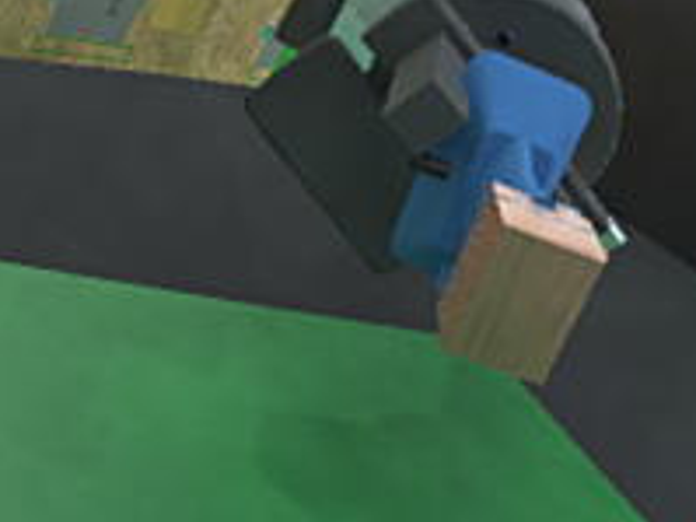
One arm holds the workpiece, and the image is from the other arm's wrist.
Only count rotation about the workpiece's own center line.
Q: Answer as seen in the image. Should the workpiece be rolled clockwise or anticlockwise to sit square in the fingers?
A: clockwise

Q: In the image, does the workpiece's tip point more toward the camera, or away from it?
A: toward
